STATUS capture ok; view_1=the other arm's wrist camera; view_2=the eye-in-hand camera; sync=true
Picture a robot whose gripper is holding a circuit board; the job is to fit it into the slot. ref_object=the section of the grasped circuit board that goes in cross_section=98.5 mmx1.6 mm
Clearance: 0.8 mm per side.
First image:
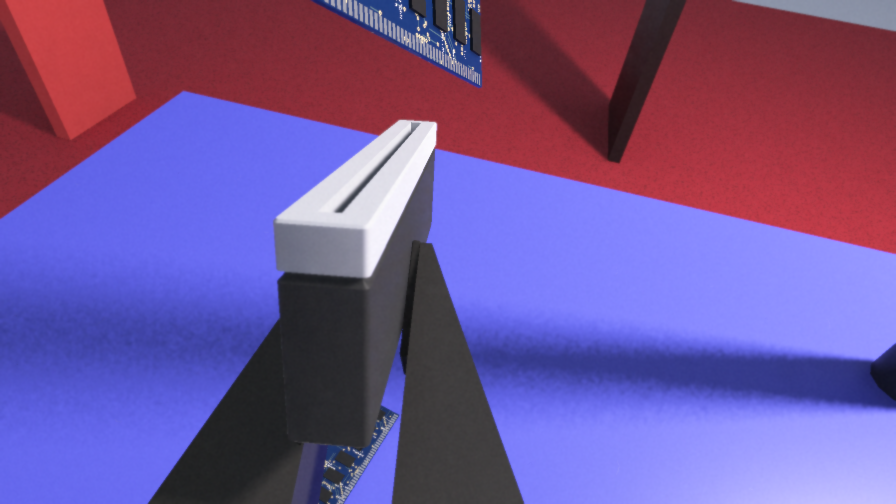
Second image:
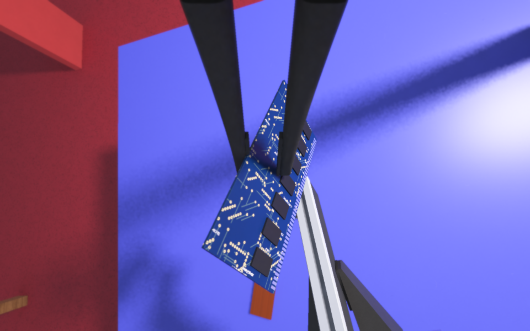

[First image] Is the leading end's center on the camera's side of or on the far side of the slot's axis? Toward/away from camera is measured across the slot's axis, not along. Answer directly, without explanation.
far side

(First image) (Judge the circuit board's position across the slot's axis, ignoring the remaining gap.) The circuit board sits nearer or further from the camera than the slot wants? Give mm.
Further, 27 mm.

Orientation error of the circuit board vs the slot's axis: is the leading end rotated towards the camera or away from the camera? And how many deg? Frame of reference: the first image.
towards, 16°

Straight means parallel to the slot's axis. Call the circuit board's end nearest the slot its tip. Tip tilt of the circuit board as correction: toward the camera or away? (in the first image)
As correction, the tip should be tilted 16° away from the camera.

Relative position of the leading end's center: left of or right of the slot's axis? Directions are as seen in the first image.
right

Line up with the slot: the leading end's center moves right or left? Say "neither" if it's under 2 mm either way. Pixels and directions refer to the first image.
left

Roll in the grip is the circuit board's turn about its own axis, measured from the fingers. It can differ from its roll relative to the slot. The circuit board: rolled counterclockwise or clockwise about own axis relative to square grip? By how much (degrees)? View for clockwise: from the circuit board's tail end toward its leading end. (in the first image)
clockwise, 22°

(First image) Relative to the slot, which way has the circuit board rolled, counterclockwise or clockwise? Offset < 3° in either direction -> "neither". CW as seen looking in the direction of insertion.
clockwise

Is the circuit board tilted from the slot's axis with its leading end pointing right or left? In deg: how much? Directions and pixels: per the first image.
right, 4°

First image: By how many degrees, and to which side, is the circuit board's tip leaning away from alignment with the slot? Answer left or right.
4 degrees, right
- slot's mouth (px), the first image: [390, 149]
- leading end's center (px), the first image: [413, 52]
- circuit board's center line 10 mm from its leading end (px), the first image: [412, 13]
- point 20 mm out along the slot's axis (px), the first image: [392, 53]
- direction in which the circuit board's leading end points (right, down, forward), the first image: [0.03, 0.99, 0.10]
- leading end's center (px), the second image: [298, 201]
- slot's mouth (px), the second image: [316, 258]
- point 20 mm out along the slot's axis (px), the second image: [307, 252]
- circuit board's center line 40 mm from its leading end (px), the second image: [262, 154]
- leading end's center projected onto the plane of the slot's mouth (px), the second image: [307, 212]
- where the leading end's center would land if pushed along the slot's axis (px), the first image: [411, 132]

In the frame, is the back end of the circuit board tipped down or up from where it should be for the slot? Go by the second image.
up

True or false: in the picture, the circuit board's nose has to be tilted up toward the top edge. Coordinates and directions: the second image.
True
